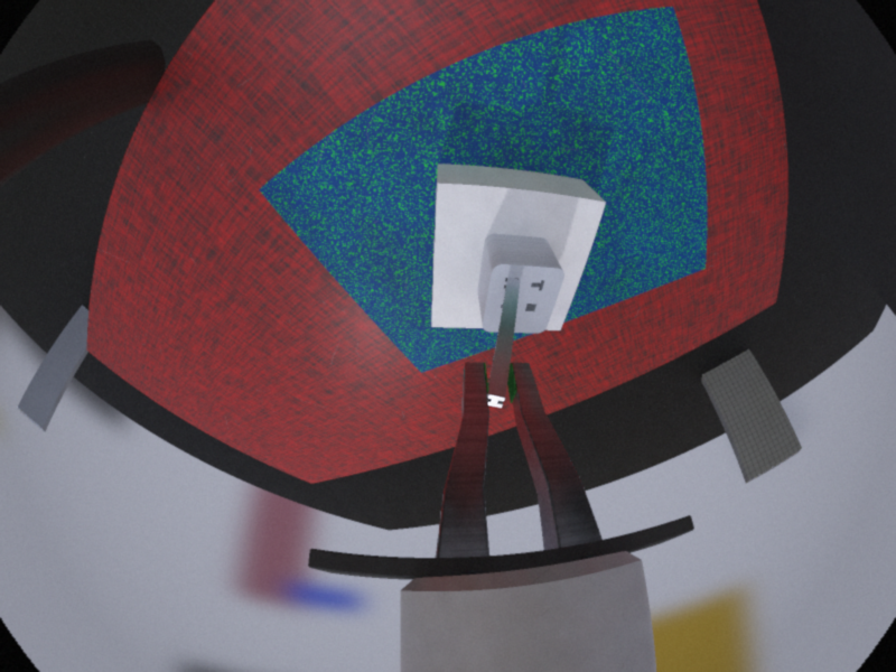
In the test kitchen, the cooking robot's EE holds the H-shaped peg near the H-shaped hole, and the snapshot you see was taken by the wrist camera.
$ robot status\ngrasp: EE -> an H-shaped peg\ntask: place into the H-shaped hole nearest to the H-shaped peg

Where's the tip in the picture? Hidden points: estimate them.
[512, 283]

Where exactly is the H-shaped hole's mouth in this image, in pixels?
[511, 283]

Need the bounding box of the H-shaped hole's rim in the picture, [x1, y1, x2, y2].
[503, 277, 518, 289]

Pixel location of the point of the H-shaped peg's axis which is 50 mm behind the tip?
[503, 345]

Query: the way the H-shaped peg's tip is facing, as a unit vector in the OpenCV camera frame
[0.23, -0.69, 0.68]

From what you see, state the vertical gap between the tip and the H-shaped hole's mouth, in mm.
1.1 mm

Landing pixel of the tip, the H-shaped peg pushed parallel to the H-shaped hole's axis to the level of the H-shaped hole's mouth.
[512, 282]

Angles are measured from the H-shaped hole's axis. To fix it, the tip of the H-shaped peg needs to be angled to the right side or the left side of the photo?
It needs to be angled to the left side.

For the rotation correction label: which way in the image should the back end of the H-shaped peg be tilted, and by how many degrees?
Right, 14°

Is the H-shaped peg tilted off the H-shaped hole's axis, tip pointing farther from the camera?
yes

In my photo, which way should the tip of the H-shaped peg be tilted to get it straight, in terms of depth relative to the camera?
Toward the camera
